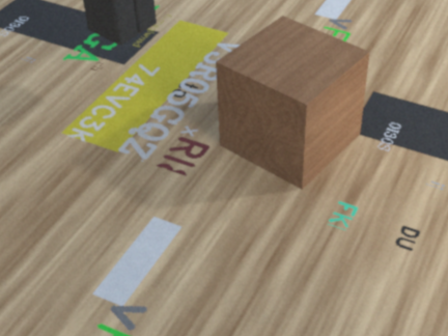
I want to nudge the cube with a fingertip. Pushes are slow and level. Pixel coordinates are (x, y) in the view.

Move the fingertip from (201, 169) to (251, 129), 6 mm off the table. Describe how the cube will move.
It slides, and turns clockwise by about 10° (seen from above).
